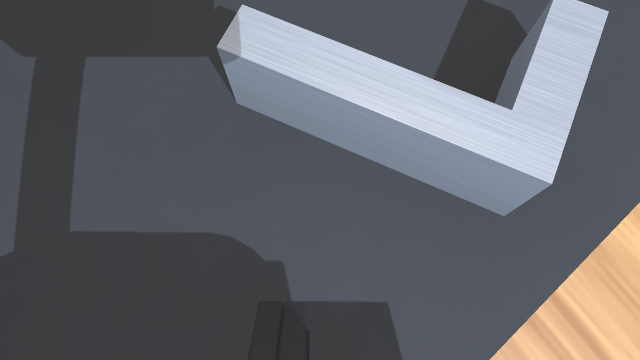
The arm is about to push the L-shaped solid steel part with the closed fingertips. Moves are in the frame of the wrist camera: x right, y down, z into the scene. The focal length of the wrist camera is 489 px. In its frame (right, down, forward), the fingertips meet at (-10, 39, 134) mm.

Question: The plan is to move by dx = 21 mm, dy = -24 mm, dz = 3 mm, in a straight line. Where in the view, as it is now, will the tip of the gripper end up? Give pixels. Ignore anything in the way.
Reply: (358, 234)

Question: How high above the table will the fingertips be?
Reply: 20 mm

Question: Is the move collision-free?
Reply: Yes.

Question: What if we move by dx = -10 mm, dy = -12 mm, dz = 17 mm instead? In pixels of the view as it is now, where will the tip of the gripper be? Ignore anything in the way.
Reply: (256, 267)

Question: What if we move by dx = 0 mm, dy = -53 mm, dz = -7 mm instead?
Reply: (282, 127)
